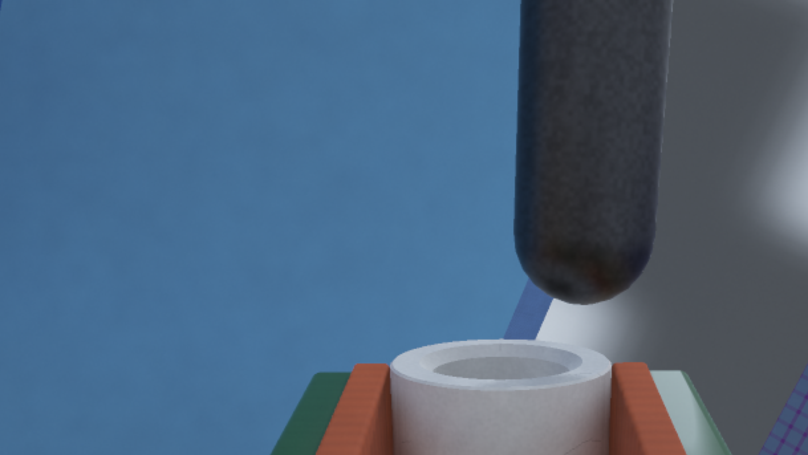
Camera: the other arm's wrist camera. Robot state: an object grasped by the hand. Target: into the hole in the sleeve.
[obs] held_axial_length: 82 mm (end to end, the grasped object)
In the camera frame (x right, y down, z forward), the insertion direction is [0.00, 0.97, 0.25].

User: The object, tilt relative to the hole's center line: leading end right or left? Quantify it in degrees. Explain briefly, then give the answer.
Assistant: Leading end at [580, 302]
30 mm back along its center line: [590, 110]
If it were straight, that would be at [584, 109]
The difference has a component of 6.1 px right
At about 6.48 px/mm, that's 6.1 / 6.48 = 0.9 mm
Its back end leans asin(0.9 / 30) = 2° that way, so its leading end points left
Answer: 2° left
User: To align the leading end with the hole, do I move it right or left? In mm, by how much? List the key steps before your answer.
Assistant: Leading end at [580, 302], hole at [501, 359]
Gap along the axis ≈ 9.4 mm
Pushed straight in, it lands at [578, 358]
Its miss has a component of 77.8 px right
Scale that way ≈ 5.99 px/mm
Offset = 77.8 / 5.99 = 13.0 mm
Answer: 13.0 mm left
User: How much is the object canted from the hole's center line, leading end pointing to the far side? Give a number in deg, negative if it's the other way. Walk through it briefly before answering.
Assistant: If it were straight, the object would be seen about 82° from end-on
It's seen about 83° from end-on
Its back end leans 83 - 82 = 1° to the far side, so its leading end points to the near side
Answer: -1
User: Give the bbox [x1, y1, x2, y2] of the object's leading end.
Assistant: [566, 301, 593, 304]
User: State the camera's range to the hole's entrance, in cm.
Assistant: 12.2 cm
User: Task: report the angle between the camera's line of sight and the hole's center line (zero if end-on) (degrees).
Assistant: 77
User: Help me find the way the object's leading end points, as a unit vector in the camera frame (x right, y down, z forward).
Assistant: [-0.03, 0.97, 0.24]
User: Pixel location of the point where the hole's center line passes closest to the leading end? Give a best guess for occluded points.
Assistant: [500, 303]
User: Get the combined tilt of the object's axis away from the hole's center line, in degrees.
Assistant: 2
